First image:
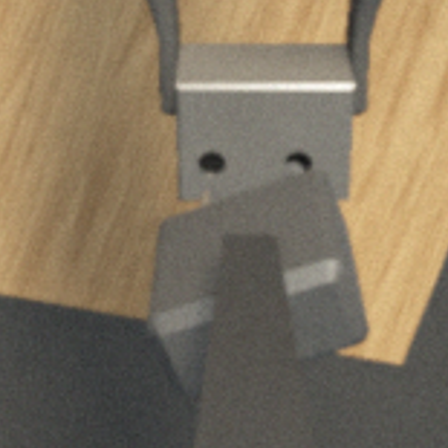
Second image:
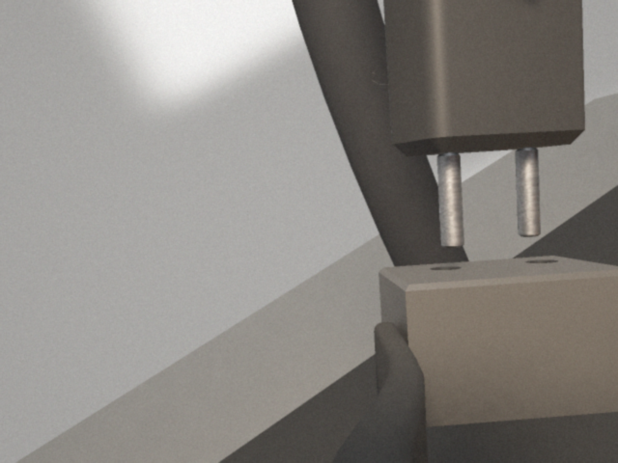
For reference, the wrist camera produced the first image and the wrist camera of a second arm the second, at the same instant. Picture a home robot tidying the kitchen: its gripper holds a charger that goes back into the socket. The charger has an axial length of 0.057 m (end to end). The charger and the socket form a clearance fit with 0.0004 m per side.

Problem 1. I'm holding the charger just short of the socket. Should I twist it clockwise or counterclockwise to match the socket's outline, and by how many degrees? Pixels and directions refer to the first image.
Clockwise, 20 degrees.
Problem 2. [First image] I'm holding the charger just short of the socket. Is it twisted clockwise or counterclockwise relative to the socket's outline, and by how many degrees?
Counterclockwise, 20 degrees.
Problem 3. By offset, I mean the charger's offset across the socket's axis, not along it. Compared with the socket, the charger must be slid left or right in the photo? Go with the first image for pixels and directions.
Right
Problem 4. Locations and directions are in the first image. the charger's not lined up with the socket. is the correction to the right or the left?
to the right
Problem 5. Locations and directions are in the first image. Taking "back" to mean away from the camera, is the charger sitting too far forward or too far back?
too far back
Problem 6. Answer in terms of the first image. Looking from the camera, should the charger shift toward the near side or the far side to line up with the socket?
Near side
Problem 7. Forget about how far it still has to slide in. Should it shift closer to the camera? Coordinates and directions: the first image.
Yes
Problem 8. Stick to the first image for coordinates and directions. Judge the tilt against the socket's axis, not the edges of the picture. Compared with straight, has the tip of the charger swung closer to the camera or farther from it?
farther
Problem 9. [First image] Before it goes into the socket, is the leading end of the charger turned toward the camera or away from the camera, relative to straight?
away
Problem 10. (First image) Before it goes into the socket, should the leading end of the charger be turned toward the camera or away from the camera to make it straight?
toward
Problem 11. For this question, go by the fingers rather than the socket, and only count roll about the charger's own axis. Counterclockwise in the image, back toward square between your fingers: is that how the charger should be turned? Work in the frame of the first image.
No
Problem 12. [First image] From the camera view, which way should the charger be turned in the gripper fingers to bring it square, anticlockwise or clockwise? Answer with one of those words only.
clockwise
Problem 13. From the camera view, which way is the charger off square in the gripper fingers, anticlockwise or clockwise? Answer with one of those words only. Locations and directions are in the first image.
anticlockwise
